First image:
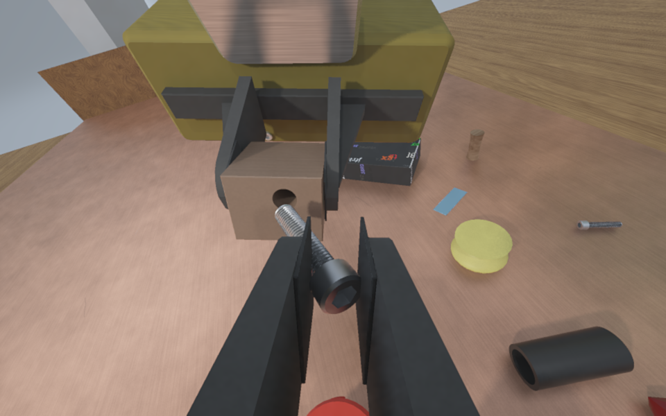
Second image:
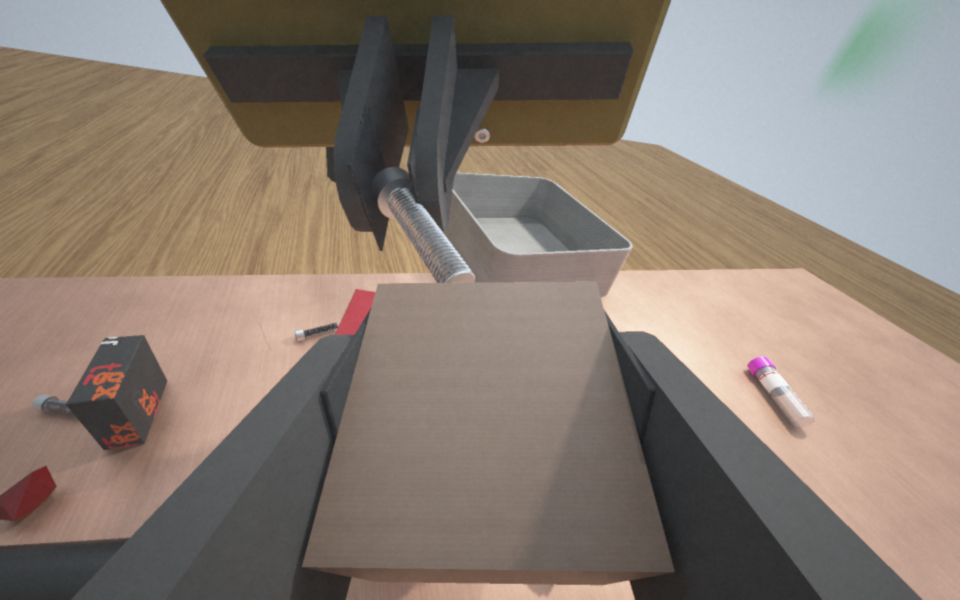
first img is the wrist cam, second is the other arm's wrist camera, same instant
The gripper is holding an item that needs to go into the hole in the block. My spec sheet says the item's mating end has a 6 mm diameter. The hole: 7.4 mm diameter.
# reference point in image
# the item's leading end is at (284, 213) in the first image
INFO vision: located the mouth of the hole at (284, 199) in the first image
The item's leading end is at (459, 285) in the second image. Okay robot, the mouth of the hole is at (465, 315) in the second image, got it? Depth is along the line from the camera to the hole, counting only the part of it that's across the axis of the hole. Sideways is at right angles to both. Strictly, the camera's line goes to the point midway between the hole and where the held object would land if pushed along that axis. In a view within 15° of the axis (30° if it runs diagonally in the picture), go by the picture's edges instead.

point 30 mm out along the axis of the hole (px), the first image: (258, 276)
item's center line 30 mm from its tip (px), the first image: (338, 288)
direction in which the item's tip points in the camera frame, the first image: [-0.48, -0.46, 0.75]
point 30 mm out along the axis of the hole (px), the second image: (471, 198)
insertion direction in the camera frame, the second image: [-0.01, 0.76, -0.65]
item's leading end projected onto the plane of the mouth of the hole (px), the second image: (457, 317)
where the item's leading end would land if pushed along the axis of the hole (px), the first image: (288, 201)
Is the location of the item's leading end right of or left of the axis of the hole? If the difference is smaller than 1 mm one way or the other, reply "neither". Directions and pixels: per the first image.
right
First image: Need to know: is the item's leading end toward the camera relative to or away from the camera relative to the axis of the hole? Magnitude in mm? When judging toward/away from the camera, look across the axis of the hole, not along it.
away, 0.1 mm
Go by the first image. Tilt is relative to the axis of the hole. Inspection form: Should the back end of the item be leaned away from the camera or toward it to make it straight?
The back end should be leaned 12° away from the camera.
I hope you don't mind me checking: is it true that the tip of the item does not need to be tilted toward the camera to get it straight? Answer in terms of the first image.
No
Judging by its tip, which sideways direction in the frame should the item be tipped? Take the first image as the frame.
Right
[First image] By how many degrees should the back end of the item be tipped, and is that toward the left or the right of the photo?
27°, toward the left.
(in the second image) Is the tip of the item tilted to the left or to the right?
The tip is tilted to the right.
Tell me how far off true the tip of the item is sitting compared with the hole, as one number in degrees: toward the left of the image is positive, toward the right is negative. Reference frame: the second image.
-30°
